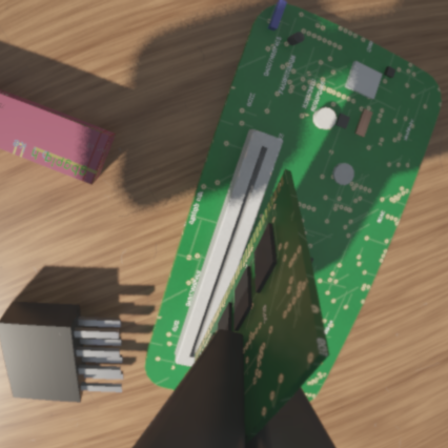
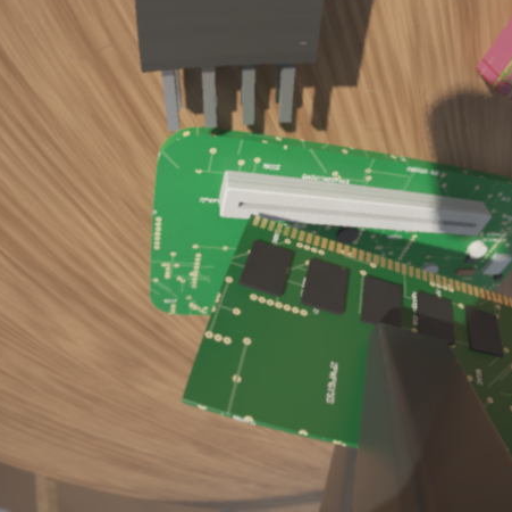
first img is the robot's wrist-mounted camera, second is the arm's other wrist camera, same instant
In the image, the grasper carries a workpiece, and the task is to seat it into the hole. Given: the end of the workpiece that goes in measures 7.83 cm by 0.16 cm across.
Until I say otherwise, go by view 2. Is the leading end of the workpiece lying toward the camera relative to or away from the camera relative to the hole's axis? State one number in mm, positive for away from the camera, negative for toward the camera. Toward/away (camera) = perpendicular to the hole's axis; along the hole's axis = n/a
0
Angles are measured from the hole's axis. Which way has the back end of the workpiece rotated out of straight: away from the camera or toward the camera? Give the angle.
Toward the camera, 16°
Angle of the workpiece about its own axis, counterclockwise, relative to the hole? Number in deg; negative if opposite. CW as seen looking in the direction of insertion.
1
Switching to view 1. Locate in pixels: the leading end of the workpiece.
(233, 281)
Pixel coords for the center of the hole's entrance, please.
(225, 261)
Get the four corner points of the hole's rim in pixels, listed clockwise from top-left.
(260, 149), (266, 151), (195, 355), (189, 354)
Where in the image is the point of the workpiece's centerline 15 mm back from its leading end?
(232, 320)
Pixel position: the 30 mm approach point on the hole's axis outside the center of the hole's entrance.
(241, 301)
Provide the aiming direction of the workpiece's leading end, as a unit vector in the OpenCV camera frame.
[0.00, -0.63, 0.77]
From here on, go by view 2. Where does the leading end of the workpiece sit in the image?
(393, 262)
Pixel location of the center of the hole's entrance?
(374, 216)
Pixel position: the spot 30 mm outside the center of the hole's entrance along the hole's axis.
(408, 302)
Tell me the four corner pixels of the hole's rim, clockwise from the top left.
(244, 202), (474, 223), (471, 227), (243, 208)
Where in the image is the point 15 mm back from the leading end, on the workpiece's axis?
(392, 304)
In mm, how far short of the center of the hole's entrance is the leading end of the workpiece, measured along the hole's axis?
17 mm
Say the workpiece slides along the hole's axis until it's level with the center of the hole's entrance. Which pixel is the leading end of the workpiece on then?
(374, 216)
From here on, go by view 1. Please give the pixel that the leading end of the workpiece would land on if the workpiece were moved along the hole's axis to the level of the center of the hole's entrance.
(225, 260)
